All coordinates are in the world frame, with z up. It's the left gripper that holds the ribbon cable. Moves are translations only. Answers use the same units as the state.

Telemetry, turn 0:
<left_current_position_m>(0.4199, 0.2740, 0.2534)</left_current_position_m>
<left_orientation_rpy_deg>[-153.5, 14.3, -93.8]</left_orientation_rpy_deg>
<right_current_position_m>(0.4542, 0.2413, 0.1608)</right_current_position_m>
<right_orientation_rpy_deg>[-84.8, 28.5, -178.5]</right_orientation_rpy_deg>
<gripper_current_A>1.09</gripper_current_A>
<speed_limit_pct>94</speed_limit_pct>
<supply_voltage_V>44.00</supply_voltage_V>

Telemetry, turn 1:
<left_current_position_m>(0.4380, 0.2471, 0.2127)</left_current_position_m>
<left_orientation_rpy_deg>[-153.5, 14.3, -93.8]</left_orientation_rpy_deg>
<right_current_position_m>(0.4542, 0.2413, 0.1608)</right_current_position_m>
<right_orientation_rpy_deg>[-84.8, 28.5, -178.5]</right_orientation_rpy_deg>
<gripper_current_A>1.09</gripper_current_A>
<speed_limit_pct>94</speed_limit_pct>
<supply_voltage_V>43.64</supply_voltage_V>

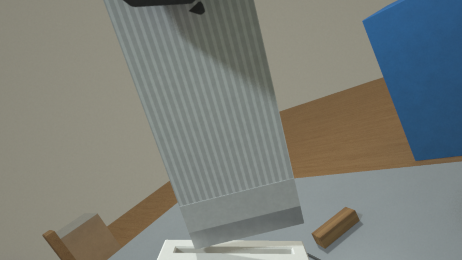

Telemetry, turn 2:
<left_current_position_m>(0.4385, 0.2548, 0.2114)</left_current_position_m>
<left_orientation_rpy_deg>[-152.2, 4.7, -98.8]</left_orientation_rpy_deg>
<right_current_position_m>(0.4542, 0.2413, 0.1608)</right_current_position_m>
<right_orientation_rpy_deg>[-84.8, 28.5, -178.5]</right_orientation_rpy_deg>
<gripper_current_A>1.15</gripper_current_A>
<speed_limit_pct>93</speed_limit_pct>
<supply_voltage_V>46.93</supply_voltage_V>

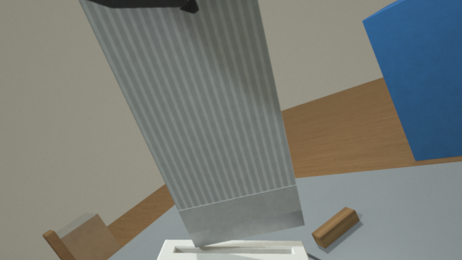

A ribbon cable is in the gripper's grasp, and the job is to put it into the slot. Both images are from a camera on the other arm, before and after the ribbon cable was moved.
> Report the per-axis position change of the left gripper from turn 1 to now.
(0.0005, 0.0077, -0.0013)
